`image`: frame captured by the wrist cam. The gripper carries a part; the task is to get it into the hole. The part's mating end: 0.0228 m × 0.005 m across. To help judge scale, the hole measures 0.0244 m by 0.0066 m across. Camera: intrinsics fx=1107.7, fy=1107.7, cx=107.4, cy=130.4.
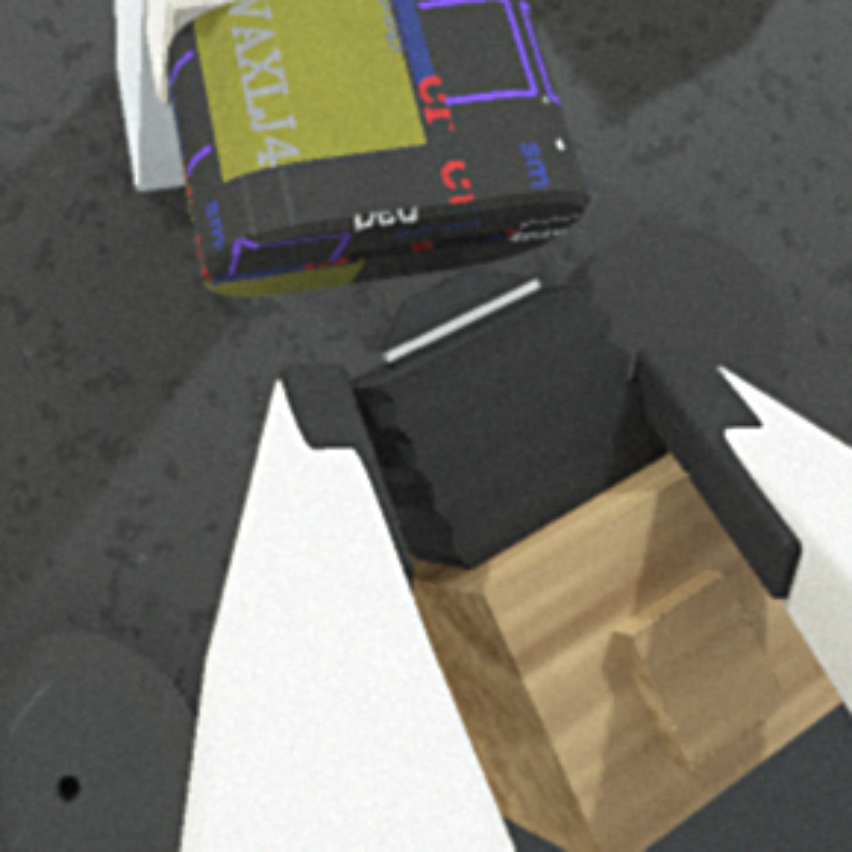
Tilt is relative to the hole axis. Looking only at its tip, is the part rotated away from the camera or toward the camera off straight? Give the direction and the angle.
Toward the camera, 17°

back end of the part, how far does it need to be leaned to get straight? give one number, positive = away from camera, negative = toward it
-17°

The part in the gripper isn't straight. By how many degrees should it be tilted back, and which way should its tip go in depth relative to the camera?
17°, tip away from the camera

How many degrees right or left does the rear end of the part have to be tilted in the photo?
10° left.

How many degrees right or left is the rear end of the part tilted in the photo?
10° right.

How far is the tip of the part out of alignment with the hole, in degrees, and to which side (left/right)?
10 degrees, left

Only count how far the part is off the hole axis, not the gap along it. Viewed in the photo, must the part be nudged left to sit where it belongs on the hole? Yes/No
No

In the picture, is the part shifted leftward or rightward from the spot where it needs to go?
It's shifted leftward.

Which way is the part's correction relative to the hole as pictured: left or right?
Right

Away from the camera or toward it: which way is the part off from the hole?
toward

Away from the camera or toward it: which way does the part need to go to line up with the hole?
away

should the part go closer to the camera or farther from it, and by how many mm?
farther from the camera, 11.3 mm
